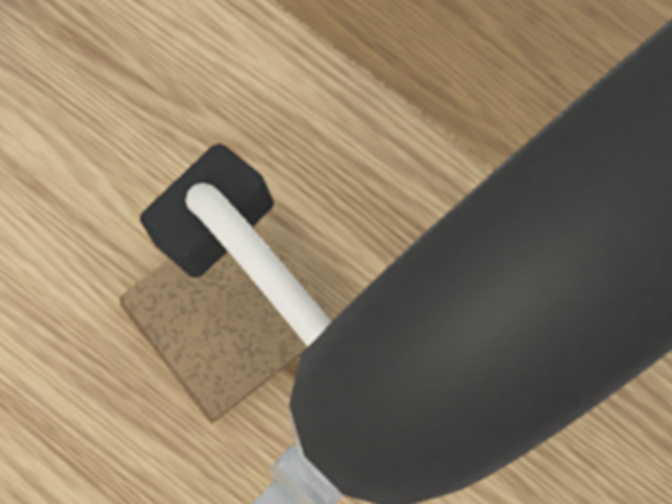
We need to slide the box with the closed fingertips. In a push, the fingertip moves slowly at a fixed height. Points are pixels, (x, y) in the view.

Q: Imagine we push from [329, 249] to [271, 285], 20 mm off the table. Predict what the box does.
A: It slides along with almost no turn.
